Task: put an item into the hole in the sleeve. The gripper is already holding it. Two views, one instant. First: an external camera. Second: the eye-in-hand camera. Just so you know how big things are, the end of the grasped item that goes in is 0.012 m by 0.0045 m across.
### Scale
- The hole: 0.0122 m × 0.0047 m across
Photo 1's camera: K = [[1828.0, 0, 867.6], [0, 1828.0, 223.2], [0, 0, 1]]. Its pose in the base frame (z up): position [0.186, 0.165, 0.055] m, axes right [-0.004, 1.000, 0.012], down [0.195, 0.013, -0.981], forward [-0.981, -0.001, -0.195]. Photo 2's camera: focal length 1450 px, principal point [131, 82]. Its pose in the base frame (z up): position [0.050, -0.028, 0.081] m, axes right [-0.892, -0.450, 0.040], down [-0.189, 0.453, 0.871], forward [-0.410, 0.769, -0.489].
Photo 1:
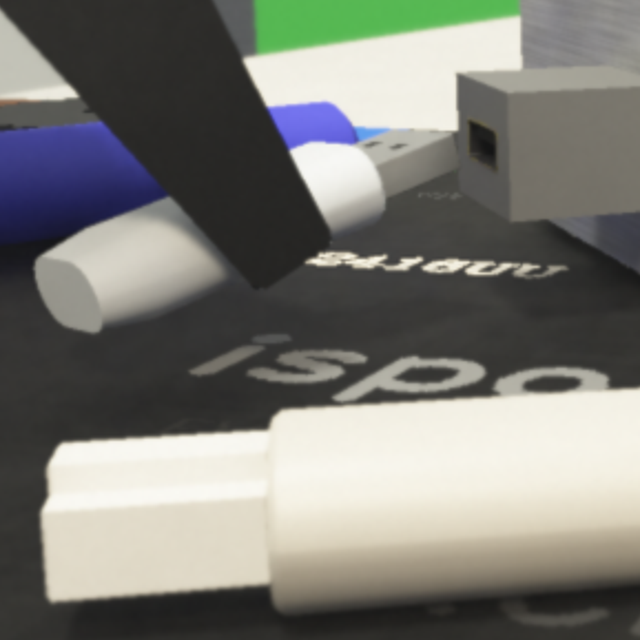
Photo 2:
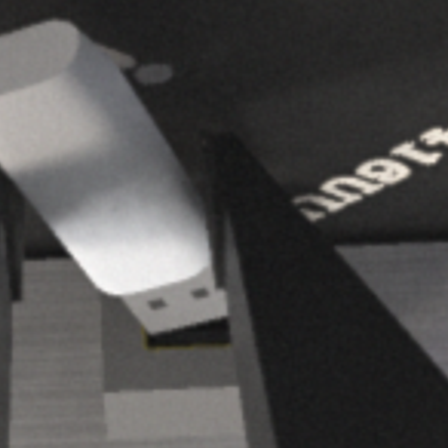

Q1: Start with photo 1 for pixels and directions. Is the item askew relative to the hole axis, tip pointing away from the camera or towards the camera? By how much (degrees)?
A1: Away, 20°

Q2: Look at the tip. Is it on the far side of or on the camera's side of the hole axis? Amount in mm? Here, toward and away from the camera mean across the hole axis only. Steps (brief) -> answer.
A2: Photo 1: tip at [428, 147], hole at [482, 144]
Photo 2: tip at [196, 307], hole at [194, 327]
Let g be the gap along the axis, d the offset away from photo 1's camera, and s the offset downward in photo 1
s ≈ 0.0 mm
In photo 1 it looks 6.4 mm out along the axis: 0.96 g + 0.26 d = 6.4
In photo 2 it looks 0.0 mm across the axis (right is positive): 0.96 d - 0.28 s = 0.0
Solving: g = 6.7 mm, d = 0.0 mm
=> 0.0 mm

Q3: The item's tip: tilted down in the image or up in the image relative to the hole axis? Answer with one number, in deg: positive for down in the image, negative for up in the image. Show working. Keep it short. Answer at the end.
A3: Tip at [428, 147]
30 mm back along its center line: [209, 237]
If it were straight, that would be at [163, 163]
The difference has a component of 74.5 px down in the image
At about 9.02 px/mm, that's 74.5 / 9.02 = 8.3 mm
Its back end leans asin(8.3 / 30) = 16° that way, so its tip points up in the image
=> -16

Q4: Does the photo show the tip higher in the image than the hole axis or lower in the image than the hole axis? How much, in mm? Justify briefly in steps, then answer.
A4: Tip at [428, 147], hole at [482, 144]
Gap along the axis ≈ 6.6 mm
Pushed straight in, it lands at [482, 144]
Its miss has a component of 0.3 px down in the image
Scale that way ≈ 8.21 px/mm
Offset = 0.3 / 8.21 = 0.0 mm
=> 0.0 mm
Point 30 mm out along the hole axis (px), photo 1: [224, 159]
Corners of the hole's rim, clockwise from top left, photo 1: [468, 118], [495, 131], [496, 170], [469, 155]
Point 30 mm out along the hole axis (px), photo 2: [201, 228]
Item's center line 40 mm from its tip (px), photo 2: [47, 101]
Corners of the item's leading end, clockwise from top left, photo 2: [148, 303], [242, 279], [245, 312], [149, 335]
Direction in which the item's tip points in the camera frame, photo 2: [0.40, 0.62, 0.68]
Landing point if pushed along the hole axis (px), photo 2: [194, 327]
